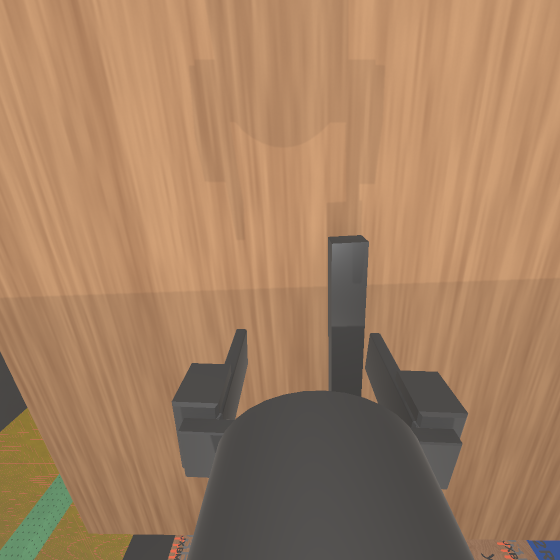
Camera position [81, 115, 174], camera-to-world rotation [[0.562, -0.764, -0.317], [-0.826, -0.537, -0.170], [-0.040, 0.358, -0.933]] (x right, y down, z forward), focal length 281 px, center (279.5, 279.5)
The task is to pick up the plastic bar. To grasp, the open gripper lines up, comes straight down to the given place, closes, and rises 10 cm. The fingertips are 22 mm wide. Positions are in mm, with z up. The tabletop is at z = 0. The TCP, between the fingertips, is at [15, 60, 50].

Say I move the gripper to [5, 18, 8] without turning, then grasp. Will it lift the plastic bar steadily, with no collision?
Yes

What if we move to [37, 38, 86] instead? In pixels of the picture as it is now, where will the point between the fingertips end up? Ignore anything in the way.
[388, 391]

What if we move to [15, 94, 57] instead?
[250, 322]

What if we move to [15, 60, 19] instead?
[304, 319]

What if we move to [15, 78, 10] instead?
[280, 297]

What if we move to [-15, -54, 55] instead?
[428, 479]

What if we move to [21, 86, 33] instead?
[273, 299]

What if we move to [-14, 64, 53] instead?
[269, 384]

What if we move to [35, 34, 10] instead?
[353, 311]
